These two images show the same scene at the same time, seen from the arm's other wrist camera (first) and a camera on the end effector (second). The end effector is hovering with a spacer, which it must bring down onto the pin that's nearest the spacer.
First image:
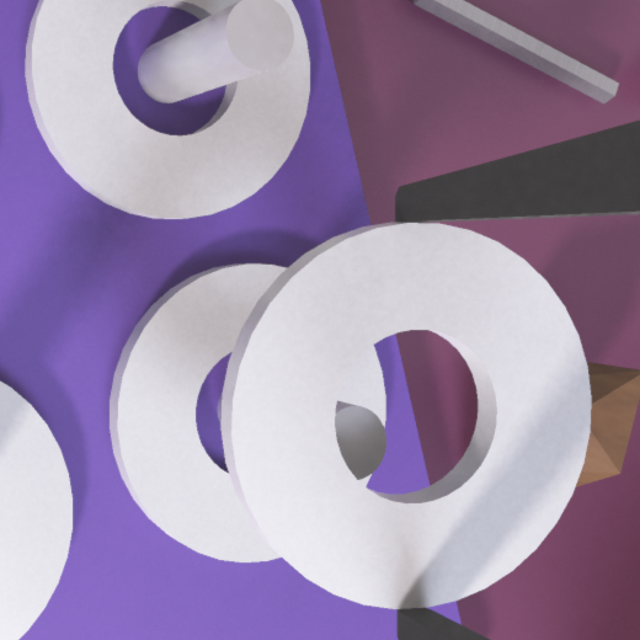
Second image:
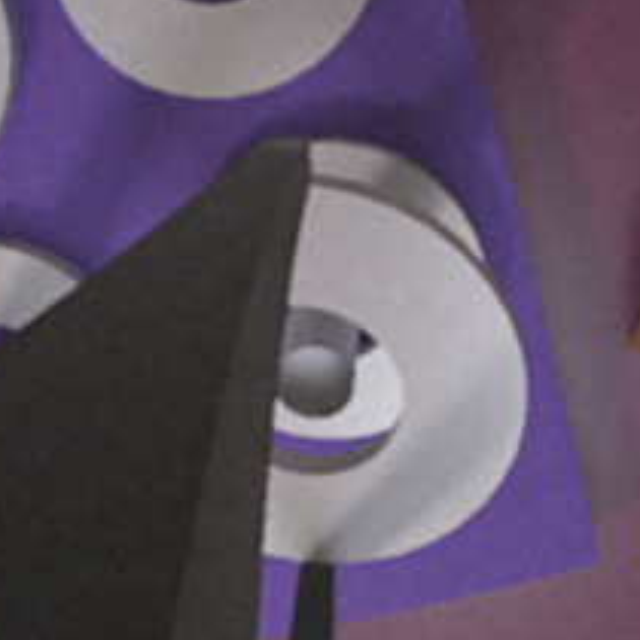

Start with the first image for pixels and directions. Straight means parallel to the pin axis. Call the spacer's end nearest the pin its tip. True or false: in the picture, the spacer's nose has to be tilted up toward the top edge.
False
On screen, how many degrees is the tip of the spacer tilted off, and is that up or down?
5°, up
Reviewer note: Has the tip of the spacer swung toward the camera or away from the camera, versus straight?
The tip has swung 6° away from the camera.
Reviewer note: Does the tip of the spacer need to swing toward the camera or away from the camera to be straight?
The tip needs to swing 6° toward the camera.
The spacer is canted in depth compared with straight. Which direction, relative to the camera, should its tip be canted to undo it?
Toward the camera
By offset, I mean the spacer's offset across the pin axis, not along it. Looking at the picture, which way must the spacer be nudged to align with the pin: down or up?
Down
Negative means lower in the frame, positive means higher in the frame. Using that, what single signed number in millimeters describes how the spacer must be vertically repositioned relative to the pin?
-6 mm
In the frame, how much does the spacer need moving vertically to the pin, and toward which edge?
6 mm, toward the bottom edge
